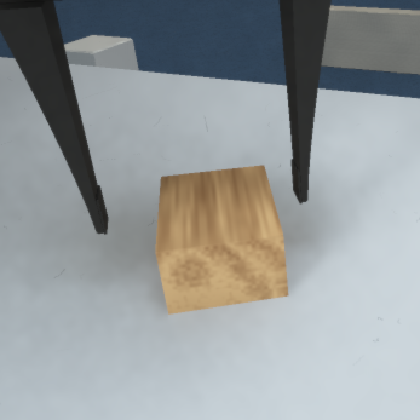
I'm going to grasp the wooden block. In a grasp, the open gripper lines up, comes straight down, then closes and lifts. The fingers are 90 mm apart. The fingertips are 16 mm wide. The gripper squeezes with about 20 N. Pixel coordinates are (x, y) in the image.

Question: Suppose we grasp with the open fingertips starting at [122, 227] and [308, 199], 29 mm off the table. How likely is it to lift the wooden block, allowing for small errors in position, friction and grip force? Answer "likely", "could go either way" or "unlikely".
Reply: likely
